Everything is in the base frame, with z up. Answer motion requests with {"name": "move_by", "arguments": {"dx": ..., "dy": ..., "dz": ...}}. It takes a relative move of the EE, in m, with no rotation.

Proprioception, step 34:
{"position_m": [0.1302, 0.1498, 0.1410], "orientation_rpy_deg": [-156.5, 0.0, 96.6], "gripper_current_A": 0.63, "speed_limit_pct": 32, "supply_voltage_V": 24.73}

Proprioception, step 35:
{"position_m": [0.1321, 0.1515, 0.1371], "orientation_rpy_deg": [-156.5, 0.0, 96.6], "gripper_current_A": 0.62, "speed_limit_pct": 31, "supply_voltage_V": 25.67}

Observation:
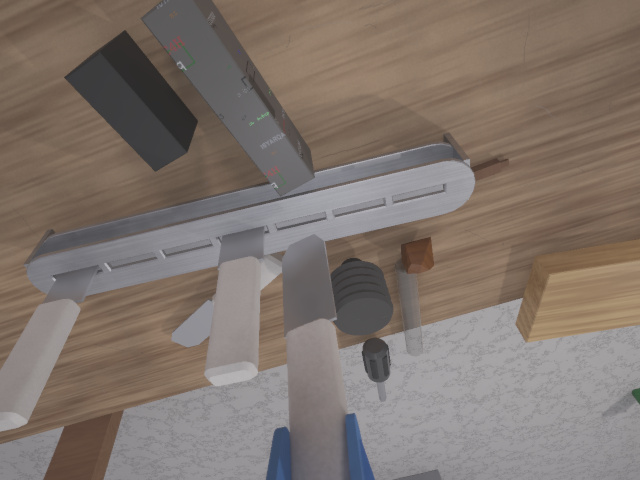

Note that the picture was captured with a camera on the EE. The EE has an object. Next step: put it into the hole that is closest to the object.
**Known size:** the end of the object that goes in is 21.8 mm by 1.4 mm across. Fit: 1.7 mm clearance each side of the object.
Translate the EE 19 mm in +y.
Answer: {"name": "move_by", "arguments": {"dx": 0.0000, "dy": 0.0190, "dz": 0.0000}}
